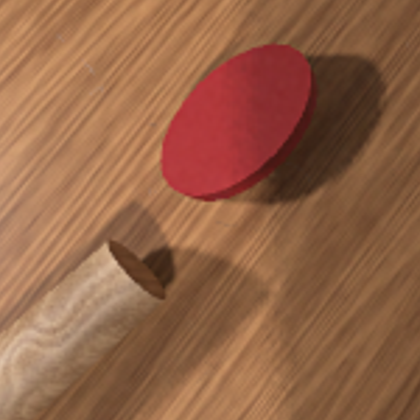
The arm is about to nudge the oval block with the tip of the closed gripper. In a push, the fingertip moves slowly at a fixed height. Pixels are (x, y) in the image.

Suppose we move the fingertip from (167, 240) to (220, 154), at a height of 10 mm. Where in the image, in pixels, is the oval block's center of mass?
(242, 123)

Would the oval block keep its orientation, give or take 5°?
Yes
